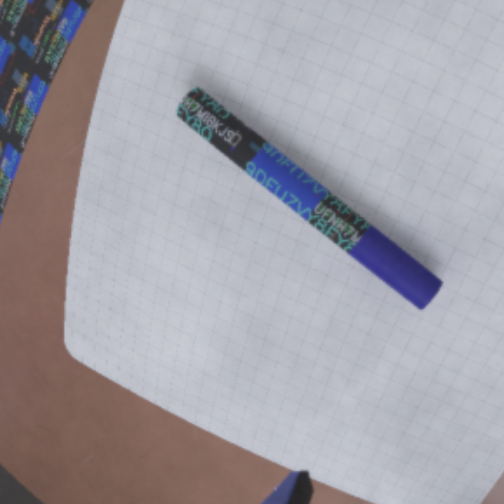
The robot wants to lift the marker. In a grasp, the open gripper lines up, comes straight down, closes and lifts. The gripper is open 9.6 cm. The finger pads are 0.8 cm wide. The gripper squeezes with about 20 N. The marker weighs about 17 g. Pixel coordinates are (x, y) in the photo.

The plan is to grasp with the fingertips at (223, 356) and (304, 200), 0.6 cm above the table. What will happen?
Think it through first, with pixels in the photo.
Way in: a finger hits the marker at (306, 205).
Answer: A finger hits the marker on the way in.
